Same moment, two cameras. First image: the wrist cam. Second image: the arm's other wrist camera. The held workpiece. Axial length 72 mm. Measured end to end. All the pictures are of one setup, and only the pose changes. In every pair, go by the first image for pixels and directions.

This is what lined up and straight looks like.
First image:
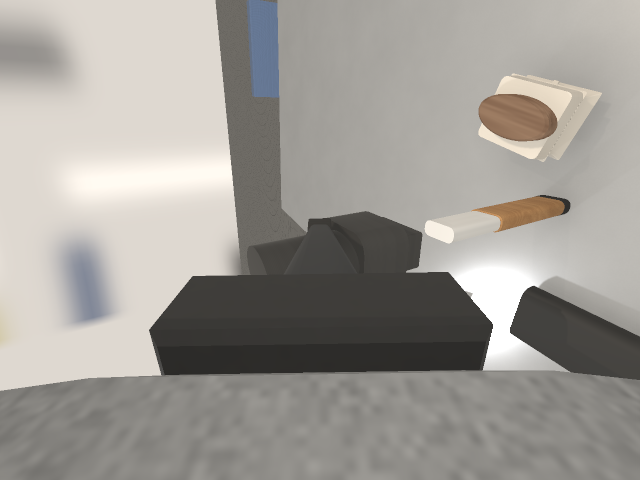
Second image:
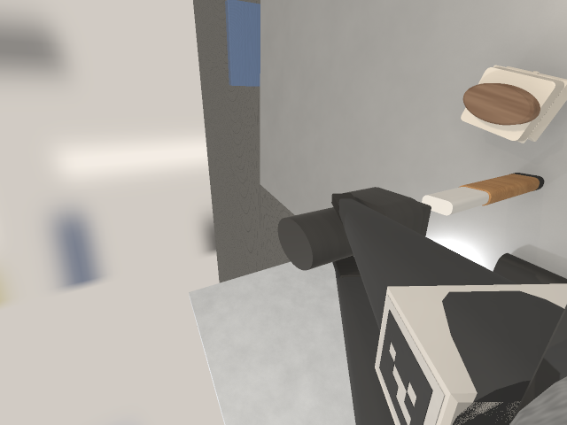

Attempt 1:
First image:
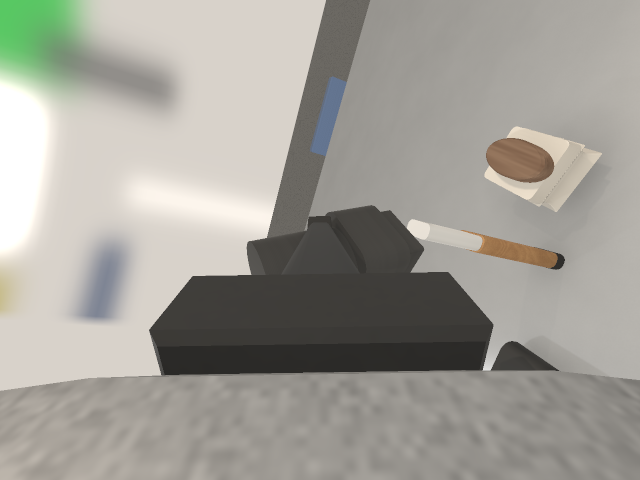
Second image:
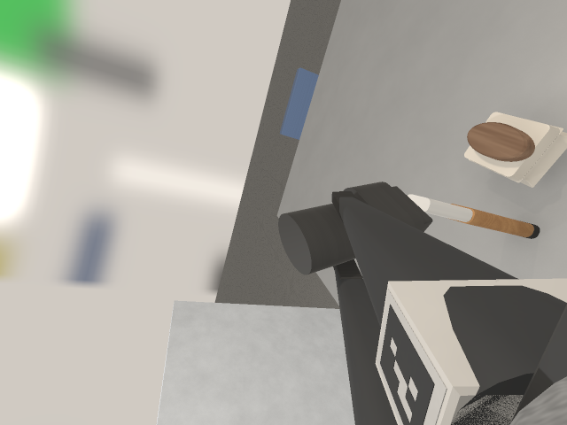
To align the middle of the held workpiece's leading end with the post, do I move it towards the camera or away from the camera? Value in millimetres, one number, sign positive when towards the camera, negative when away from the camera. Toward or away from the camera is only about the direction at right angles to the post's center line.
-11.1
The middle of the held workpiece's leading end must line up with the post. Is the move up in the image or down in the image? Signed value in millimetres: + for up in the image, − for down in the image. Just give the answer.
+8.0
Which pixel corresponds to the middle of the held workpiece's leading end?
(399, 240)
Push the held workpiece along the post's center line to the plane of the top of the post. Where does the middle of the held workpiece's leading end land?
(427, 246)
